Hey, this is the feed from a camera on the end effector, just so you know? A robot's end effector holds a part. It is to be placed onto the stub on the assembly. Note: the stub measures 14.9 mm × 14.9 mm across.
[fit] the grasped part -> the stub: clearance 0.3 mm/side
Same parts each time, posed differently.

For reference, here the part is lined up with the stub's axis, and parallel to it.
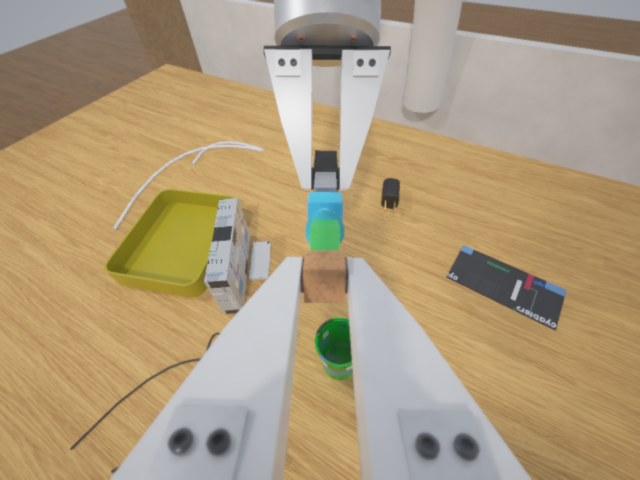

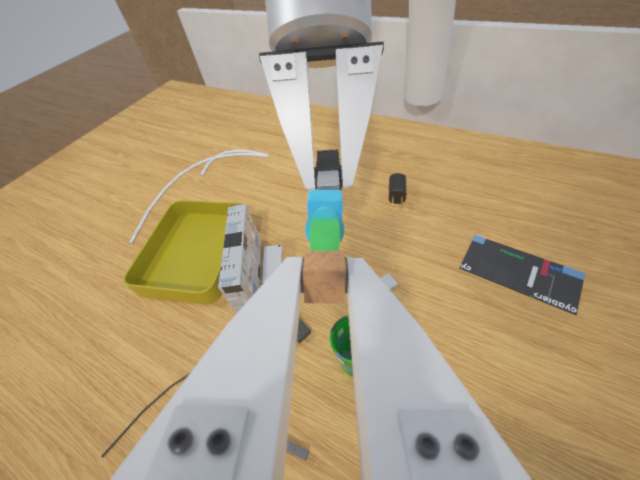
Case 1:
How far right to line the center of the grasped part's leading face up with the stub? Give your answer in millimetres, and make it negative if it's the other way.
2

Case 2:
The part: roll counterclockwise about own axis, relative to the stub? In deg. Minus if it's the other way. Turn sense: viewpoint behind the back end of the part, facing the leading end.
-5

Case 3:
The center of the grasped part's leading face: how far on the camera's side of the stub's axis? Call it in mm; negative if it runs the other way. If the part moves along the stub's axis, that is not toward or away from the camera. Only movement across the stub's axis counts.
1

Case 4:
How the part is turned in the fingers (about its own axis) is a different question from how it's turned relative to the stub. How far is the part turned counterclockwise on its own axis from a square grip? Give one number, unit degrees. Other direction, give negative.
0

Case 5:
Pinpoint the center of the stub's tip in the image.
(328, 194)

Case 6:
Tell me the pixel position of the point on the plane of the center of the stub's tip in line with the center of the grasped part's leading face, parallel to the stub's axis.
(325, 192)

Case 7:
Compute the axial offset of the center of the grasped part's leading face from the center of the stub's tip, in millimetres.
20

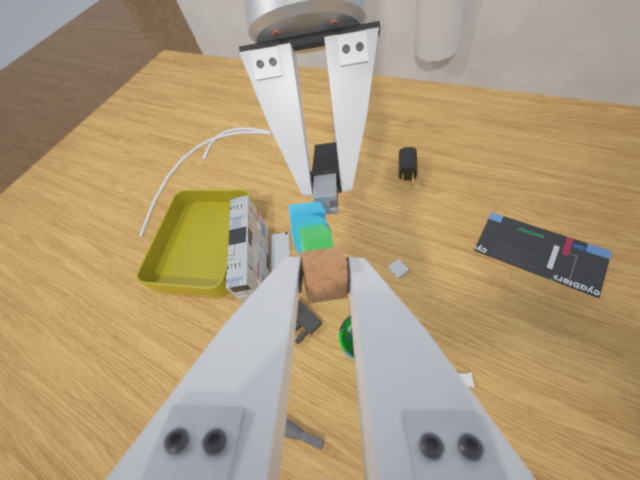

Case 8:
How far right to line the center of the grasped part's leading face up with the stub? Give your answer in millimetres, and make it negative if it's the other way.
12

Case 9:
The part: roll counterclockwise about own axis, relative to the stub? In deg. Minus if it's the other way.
-6

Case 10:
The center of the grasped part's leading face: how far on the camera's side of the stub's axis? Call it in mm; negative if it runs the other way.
-7

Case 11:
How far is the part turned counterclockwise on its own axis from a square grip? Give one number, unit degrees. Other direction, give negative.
4

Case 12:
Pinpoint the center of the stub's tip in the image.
(325, 205)

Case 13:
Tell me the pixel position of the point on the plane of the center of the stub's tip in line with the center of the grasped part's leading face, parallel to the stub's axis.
(306, 214)

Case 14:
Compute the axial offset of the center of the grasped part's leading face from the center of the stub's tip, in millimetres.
5

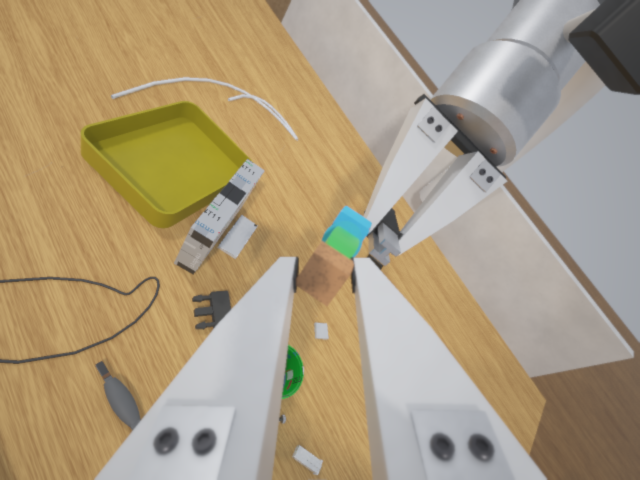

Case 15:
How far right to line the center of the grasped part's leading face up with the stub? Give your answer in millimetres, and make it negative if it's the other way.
22

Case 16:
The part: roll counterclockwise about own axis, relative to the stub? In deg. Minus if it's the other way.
10

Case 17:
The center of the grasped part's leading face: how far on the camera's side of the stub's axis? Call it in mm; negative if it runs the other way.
21

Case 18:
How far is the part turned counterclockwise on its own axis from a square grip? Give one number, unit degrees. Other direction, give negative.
-30

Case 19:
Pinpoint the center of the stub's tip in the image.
(384, 253)

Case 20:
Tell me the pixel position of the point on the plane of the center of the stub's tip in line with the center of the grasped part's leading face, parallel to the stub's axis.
(350, 225)

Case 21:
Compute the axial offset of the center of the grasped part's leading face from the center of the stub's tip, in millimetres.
2

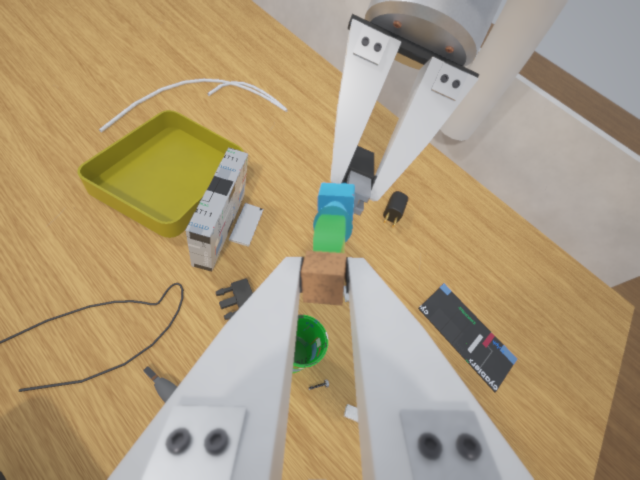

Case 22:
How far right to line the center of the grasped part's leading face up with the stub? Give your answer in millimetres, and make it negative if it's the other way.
11

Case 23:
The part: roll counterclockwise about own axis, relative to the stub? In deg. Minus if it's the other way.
21

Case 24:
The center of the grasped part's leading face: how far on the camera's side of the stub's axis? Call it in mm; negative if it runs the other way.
2

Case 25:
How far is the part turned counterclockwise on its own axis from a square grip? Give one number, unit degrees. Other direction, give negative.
1

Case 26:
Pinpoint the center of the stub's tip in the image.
(354, 202)

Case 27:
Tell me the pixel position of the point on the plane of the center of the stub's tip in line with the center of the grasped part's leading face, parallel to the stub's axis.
(337, 197)

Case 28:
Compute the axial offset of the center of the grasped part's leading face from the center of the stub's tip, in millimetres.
1

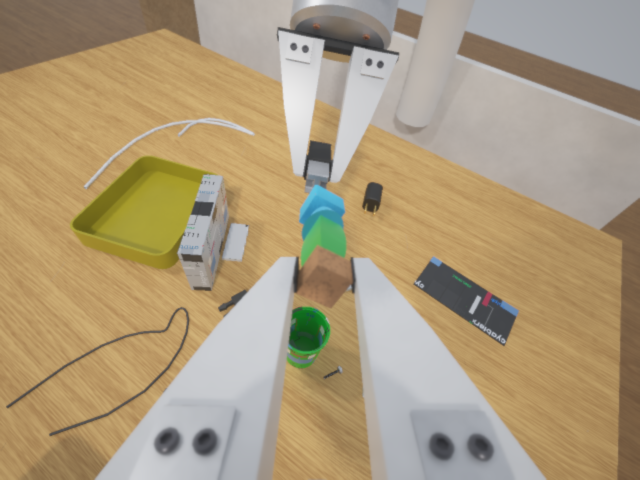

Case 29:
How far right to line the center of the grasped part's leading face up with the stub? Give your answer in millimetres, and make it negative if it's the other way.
-4

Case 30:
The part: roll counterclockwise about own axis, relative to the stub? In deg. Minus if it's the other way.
-21

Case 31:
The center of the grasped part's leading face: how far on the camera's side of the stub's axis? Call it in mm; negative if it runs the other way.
-3

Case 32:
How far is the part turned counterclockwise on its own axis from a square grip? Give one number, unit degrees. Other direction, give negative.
-31

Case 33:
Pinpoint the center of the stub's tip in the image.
(316, 184)

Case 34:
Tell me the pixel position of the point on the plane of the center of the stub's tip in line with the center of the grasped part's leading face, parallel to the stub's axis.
(322, 189)

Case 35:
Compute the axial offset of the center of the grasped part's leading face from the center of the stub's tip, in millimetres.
25

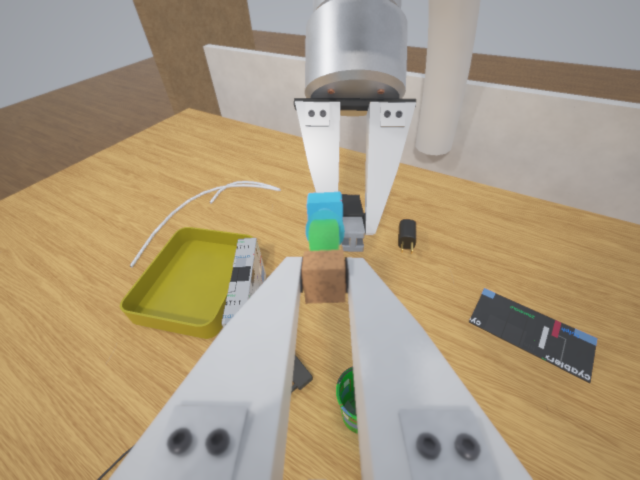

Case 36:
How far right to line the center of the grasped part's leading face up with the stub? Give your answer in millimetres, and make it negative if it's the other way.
17

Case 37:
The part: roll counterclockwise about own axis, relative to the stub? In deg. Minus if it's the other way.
4

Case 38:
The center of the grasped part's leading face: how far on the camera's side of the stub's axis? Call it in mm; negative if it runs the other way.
26

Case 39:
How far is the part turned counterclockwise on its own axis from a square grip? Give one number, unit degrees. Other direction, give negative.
4

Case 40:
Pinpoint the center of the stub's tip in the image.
(353, 242)

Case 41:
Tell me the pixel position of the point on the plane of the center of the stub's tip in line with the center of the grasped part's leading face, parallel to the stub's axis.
(325, 205)

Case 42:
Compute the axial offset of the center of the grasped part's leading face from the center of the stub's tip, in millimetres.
3
